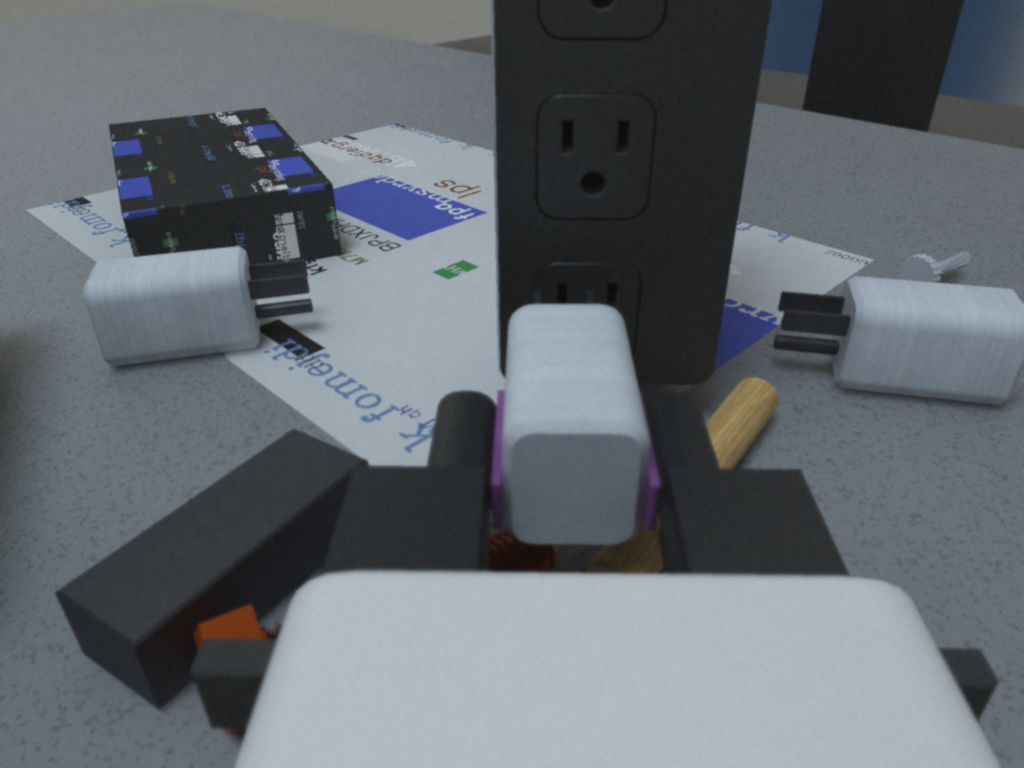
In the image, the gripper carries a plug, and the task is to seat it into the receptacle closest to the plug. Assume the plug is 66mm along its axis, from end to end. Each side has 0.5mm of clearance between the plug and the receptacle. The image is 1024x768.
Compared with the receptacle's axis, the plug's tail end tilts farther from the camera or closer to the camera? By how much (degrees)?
0°
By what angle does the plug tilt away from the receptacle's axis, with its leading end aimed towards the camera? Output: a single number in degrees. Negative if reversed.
0
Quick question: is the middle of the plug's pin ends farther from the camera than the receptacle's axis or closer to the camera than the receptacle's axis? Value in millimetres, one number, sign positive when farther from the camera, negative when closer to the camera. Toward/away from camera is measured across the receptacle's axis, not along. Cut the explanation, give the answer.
-2.7
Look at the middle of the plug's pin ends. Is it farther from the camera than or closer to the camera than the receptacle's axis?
closer
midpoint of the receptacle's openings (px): [586, 314]
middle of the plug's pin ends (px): [562, 319]
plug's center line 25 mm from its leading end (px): [566, 372]
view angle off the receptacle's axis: 28°
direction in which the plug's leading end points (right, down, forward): [0.02, -0.53, 0.84]
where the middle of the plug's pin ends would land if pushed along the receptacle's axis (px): [561, 307]
